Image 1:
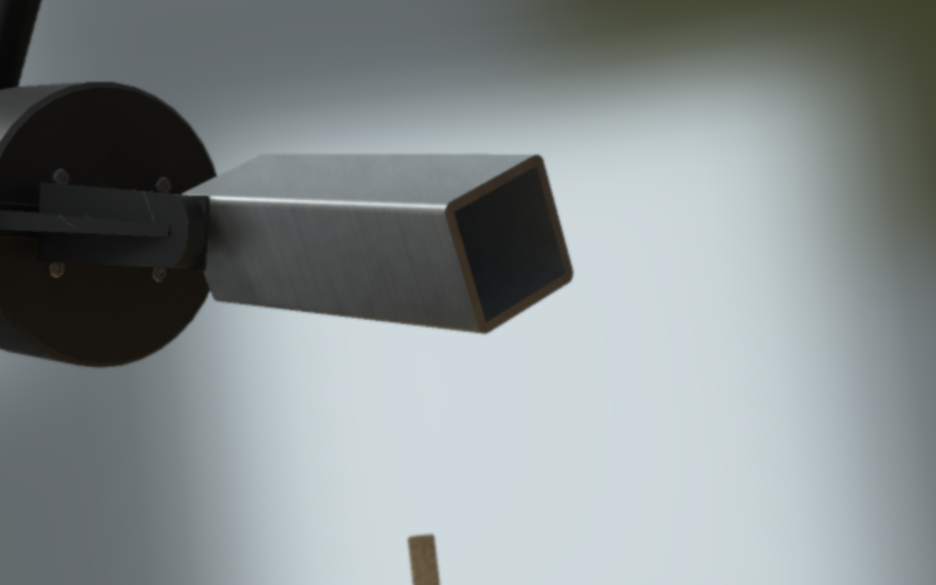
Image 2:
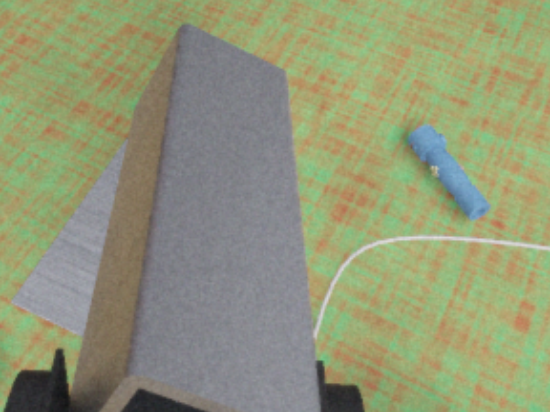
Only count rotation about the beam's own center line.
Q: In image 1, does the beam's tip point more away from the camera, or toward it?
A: toward

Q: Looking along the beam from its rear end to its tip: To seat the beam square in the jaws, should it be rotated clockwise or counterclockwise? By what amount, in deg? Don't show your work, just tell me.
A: counterclockwise, 26.3°

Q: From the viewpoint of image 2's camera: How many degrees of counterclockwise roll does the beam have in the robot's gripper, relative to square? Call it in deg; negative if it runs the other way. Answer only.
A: -26.3

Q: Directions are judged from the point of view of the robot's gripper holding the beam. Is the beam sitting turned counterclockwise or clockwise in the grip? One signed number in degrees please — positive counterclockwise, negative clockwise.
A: -26.3

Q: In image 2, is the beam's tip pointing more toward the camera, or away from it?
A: away
